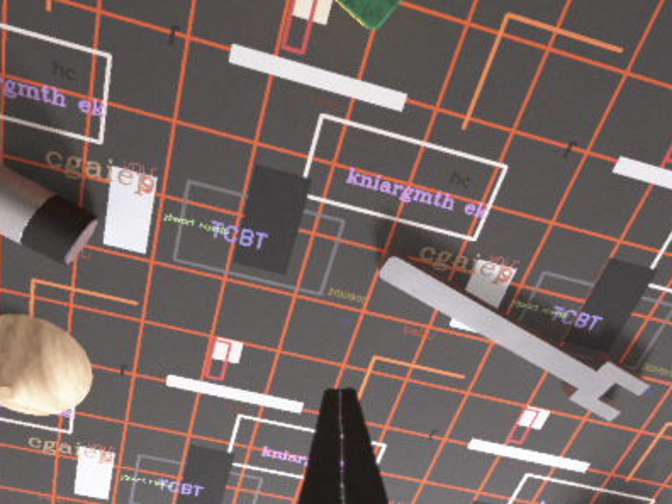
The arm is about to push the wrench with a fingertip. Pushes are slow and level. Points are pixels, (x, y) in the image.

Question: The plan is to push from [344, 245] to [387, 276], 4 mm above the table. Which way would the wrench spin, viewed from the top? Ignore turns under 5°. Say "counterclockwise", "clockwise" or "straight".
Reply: straight
